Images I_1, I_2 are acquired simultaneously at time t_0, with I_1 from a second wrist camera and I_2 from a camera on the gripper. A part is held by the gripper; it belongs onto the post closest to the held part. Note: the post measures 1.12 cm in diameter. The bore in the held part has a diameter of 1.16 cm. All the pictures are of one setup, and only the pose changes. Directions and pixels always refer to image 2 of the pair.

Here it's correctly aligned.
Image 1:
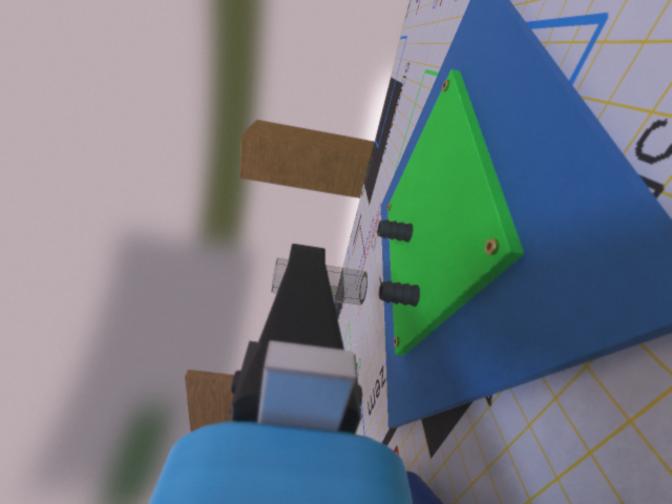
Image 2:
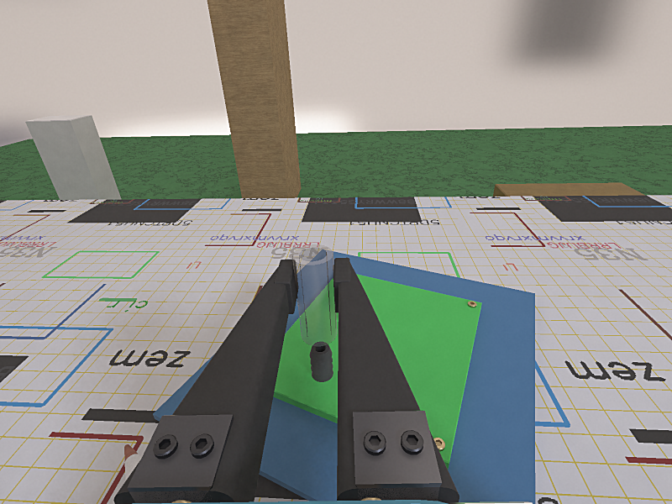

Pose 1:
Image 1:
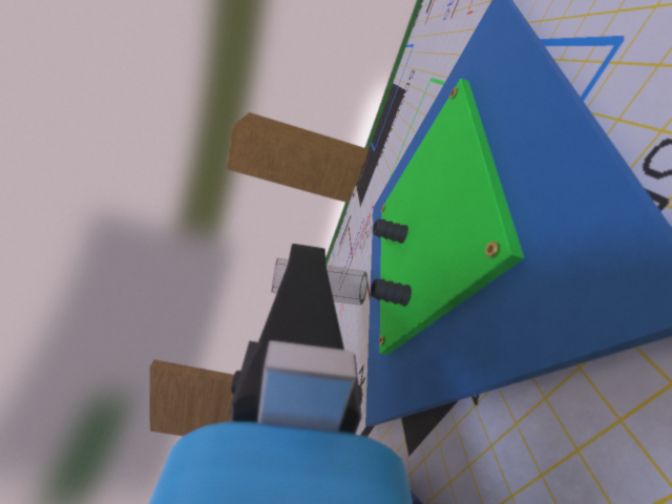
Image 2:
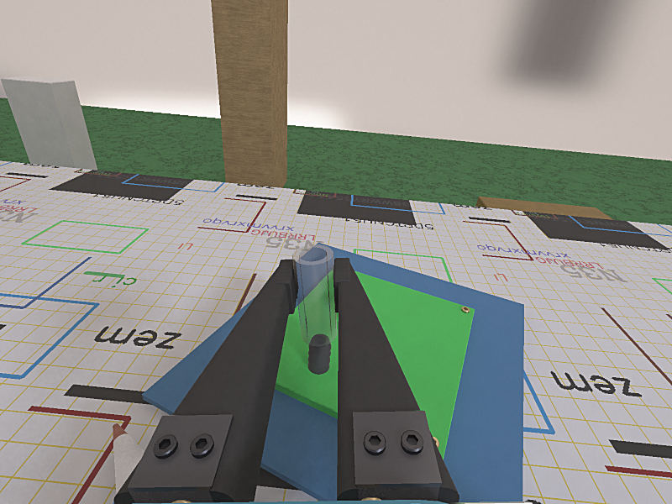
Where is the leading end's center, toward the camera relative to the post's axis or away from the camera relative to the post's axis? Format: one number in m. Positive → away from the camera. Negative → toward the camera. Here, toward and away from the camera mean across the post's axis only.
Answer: -0.0013
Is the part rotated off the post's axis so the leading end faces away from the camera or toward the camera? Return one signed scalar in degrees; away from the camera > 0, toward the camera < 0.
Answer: 0
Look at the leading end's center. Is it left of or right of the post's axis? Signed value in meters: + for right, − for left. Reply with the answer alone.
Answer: -0.0008

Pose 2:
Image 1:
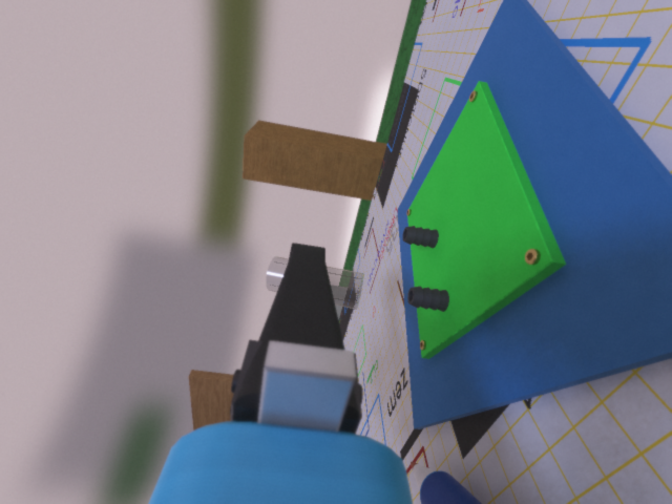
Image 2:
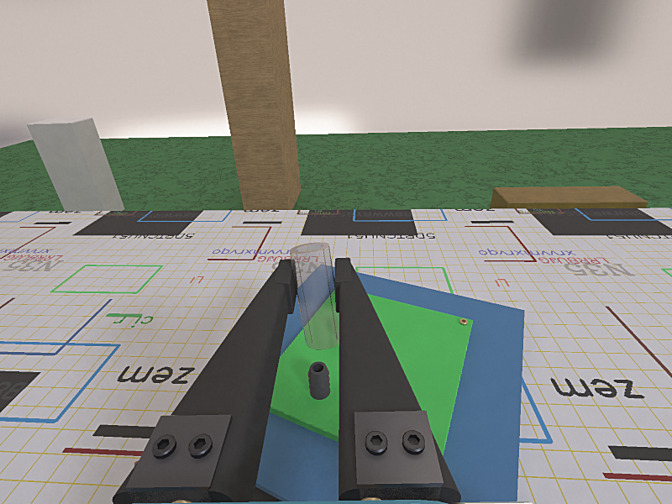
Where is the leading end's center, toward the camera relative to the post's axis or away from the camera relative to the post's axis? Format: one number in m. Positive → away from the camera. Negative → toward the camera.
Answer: -0.0102
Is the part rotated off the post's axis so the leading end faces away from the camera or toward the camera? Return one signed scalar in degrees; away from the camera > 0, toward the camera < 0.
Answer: -15
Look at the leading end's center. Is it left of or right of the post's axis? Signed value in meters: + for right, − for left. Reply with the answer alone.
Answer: +0.0042

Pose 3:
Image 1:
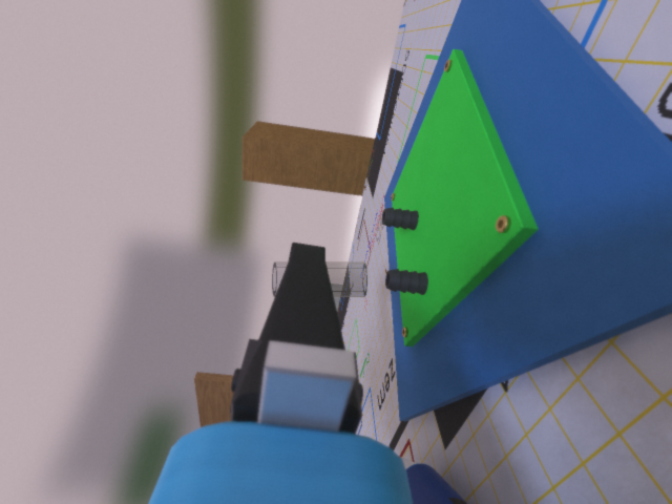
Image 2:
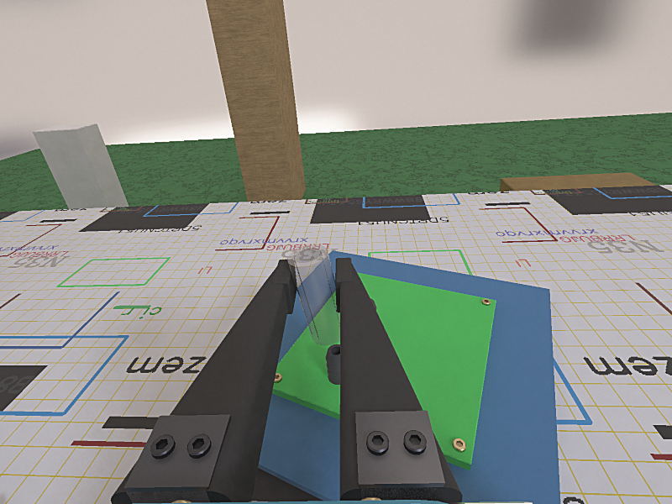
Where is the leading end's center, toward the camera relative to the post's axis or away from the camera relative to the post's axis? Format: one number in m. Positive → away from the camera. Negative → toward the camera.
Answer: +0.0015
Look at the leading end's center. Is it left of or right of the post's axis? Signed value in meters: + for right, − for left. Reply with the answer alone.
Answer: -0.0024

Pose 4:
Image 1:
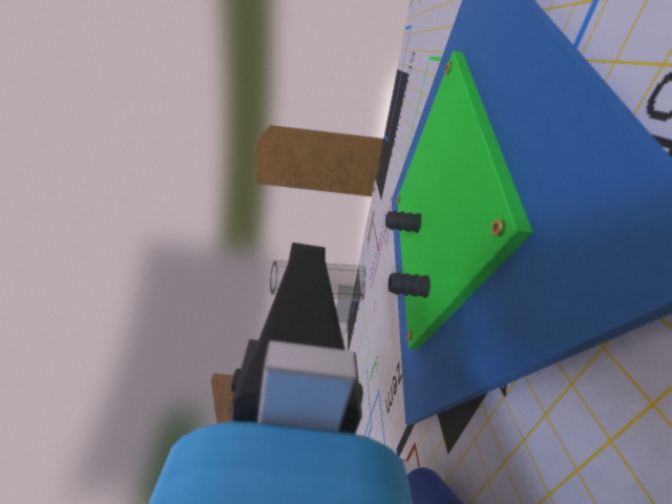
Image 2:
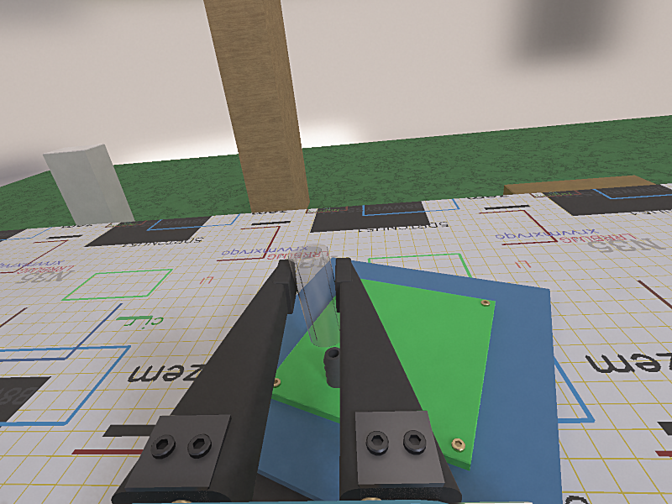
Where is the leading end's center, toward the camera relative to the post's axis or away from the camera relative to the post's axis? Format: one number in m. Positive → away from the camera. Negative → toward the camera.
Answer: -0.0009
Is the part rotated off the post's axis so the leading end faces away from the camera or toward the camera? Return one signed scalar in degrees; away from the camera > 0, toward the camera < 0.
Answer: -3
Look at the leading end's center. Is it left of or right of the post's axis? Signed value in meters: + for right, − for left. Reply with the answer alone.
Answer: -0.0013
